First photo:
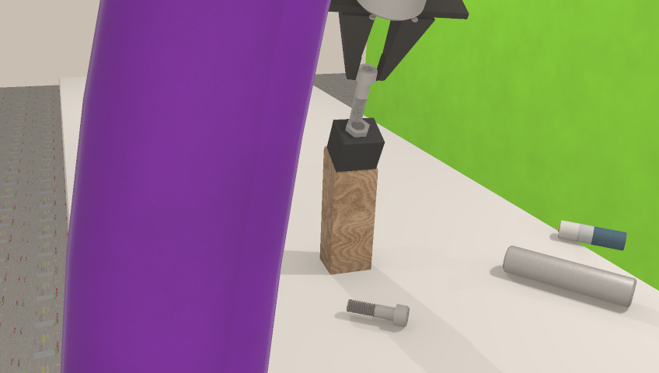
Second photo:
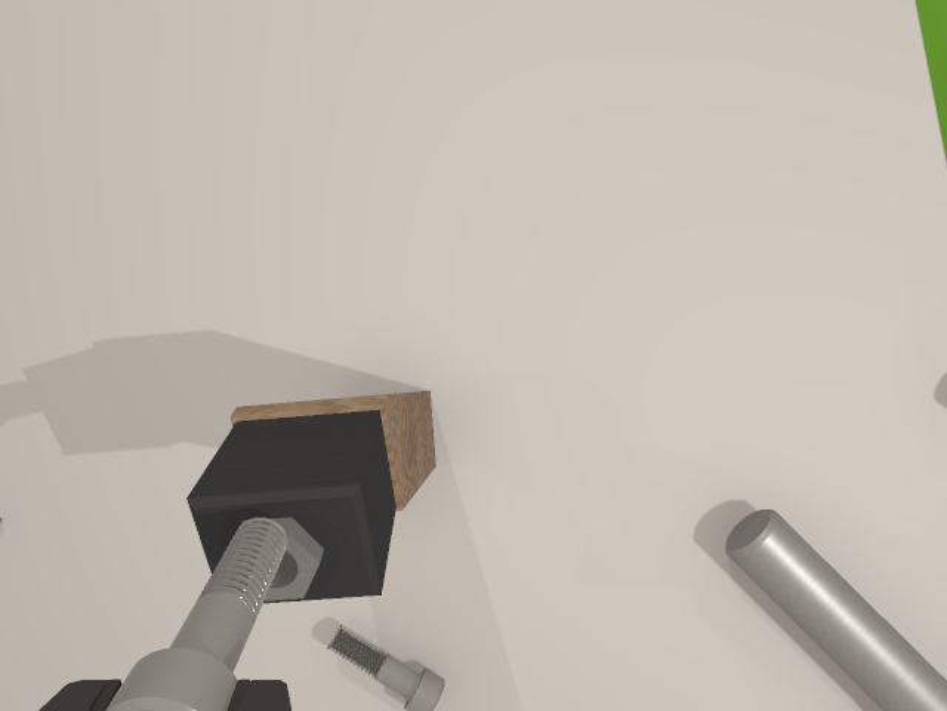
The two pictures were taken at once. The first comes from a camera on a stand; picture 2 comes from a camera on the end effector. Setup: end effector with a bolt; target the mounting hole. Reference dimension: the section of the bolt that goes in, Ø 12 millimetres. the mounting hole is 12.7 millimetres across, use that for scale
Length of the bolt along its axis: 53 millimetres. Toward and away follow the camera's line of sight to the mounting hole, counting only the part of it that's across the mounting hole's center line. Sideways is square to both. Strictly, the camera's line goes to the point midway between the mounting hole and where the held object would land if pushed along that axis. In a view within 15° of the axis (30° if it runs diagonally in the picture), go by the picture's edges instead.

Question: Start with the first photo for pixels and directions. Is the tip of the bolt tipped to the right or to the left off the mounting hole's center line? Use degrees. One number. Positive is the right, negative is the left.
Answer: 2

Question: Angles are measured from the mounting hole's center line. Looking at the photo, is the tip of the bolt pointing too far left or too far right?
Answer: It's pointing too far right.
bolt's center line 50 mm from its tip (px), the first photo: (366, 72)
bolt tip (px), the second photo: (262, 538)
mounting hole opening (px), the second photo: (270, 567)
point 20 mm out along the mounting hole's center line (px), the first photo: (362, 108)
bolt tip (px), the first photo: (355, 118)

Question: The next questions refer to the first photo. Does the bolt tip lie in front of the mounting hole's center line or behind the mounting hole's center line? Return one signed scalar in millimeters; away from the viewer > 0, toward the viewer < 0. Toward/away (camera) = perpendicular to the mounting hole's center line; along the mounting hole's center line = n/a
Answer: 8.0
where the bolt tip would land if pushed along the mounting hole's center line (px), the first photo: (355, 118)
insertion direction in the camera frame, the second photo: [0.00, -0.41, 0.91]
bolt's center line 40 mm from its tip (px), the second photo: (191, 679)
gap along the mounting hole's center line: 0.7 mm
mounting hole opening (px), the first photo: (358, 125)
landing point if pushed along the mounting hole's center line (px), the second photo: (263, 536)

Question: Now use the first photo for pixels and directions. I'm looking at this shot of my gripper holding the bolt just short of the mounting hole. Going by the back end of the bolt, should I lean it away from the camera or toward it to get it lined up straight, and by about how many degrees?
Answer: Toward the camera, 5°

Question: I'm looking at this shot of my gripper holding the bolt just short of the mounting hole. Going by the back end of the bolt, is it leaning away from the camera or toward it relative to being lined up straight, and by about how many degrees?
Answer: Away from the camera, 5°

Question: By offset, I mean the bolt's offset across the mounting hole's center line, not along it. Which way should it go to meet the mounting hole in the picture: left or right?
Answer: Right

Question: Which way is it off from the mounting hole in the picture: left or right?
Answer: Left
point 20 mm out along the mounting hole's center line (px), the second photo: (243, 636)

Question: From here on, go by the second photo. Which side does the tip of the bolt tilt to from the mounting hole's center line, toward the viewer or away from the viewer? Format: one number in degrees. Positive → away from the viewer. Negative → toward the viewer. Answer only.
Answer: 5

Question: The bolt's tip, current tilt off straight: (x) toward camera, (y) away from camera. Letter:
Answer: y
